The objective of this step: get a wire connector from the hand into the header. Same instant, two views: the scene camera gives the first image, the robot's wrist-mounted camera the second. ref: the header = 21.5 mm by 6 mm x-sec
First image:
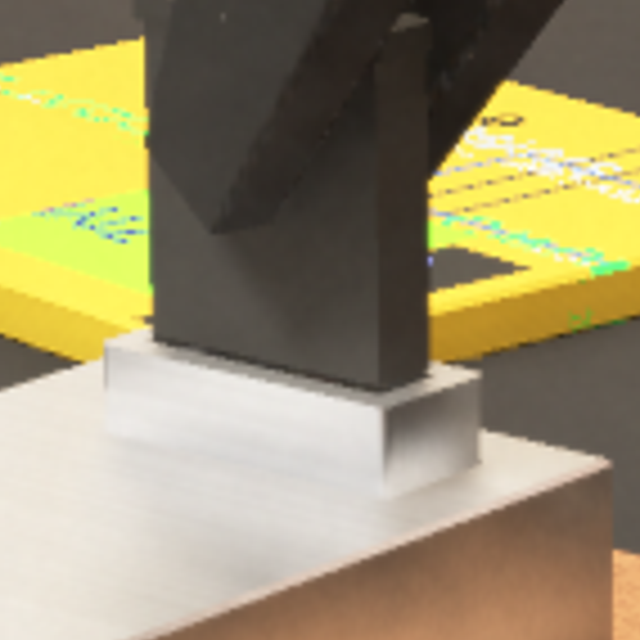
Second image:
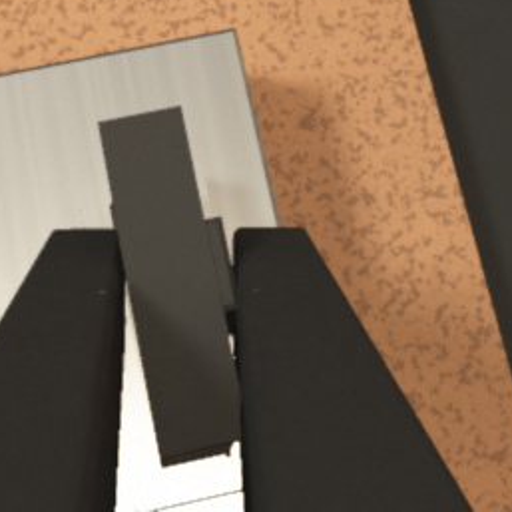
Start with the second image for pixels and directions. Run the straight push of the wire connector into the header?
Yes. It's lined up and straight, so slide it straight in.

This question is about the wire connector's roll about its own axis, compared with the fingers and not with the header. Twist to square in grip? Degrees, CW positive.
+11°

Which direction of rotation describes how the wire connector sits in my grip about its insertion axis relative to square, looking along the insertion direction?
Counterclockwise
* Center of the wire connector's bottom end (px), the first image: (289, 356)
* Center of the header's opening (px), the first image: (289, 358)
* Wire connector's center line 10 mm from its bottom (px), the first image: (287, 216)
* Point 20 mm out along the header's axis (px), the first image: (284, 77)
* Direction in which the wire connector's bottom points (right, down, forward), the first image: [0.02, 0.96, 0.28]
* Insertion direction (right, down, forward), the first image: [0.02, 0.96, 0.28]
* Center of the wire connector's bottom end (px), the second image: (168, 326)
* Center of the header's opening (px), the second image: (168, 326)
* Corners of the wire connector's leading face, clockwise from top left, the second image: (112, 206), (176, 193), (228, 454), (160, 469)
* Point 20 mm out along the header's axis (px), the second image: (170, 286)
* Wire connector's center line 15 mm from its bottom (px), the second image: (169, 297)
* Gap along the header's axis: 0.2 mm
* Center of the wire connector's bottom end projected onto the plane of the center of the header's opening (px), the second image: (168, 326)
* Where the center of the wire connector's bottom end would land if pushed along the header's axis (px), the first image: (289, 358)
